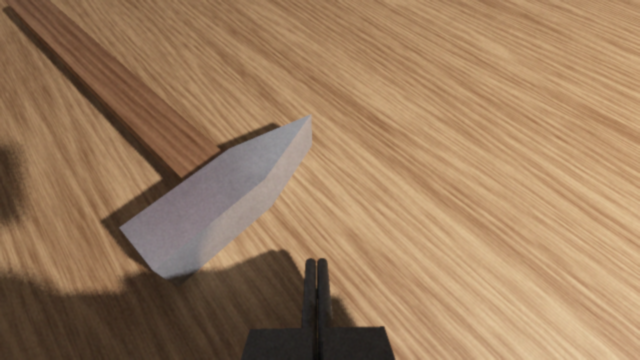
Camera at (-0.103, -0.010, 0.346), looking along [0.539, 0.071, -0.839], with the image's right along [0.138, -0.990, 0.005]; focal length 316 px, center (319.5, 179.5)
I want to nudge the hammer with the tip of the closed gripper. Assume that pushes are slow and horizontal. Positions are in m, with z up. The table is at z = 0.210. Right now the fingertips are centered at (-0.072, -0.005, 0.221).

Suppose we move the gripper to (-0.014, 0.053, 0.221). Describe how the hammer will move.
It slides, and turns counterclockwise by about 20° (seen from above).

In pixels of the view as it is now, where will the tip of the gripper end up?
(218, 152)

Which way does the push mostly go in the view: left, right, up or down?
up

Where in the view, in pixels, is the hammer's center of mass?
(202, 176)

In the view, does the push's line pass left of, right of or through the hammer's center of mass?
Right of it

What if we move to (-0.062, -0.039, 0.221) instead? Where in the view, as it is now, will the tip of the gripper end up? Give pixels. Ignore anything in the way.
(405, 272)

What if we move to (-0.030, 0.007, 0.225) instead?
(302, 186)
